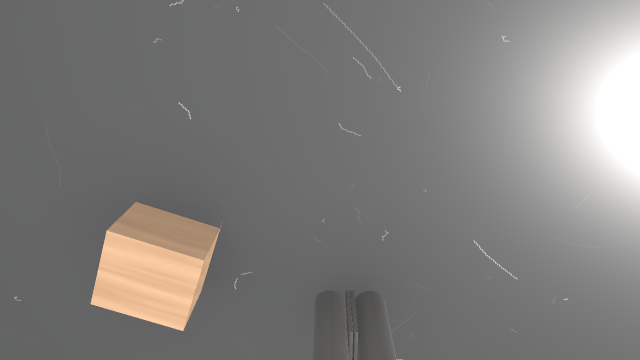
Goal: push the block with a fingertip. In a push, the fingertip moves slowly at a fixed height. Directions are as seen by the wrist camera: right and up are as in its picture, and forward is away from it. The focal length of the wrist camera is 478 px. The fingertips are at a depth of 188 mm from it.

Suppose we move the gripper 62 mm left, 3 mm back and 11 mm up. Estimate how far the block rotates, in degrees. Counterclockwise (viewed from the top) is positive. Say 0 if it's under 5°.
-24
